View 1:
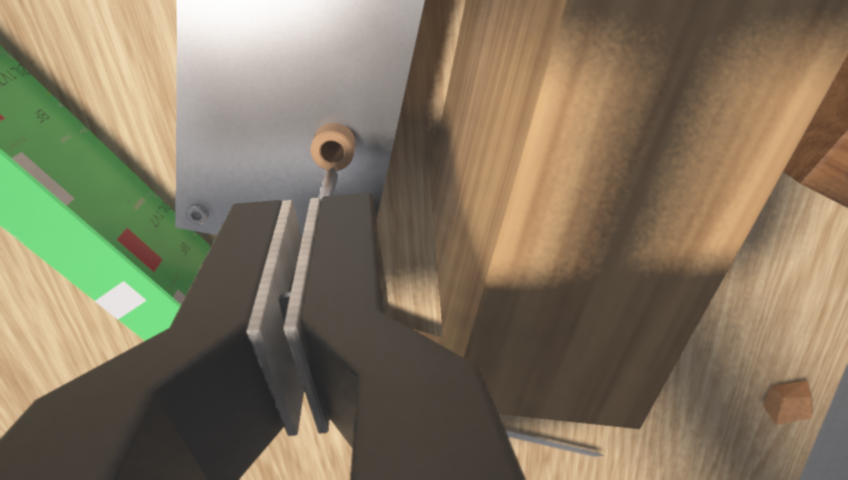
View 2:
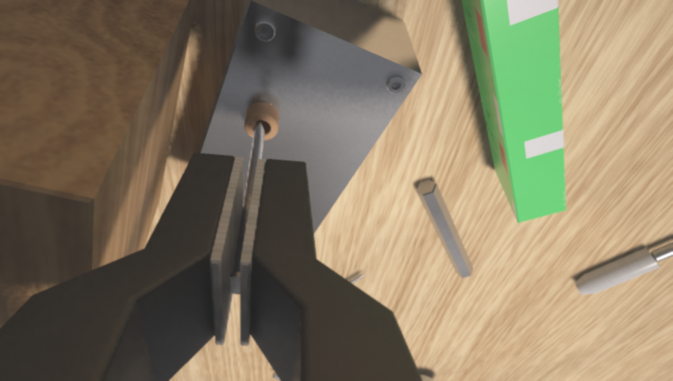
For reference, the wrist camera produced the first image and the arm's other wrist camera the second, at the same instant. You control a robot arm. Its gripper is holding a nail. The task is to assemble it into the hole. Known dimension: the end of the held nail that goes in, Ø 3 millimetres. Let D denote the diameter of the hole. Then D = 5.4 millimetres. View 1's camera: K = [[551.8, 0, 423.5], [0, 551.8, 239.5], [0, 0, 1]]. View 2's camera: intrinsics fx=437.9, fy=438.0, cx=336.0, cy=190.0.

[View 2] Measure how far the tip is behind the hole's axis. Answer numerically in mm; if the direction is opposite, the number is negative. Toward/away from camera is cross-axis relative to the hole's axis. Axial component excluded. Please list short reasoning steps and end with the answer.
View 2: tip at [260, 122], hole at [261, 128]
View 1: tip at [333, 167], hole at [332, 152]
Let g be the gap along the axis, d the offset away from view 2's camera, and s the offset to the right in view 2
s ≈ -0.4 mm
In view 2 it looks -1.5 mm out along the axis: 0.61 g + 0.79 d = -1.5
In view 1 it looks 3.2 mm out along the axis: 0.39 g - 0.87 d + 0.31 s = 3.2
Solving: g = 1.6 mm, d = -3.1 mm
Final answer: -3.1
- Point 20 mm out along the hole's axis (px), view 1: [320, 190]
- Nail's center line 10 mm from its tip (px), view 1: [328, 186]
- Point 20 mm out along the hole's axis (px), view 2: [254, 175]
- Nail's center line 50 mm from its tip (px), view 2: [240, 272]
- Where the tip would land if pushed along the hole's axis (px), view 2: [261, 119]
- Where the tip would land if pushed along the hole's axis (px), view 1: [334, 164]
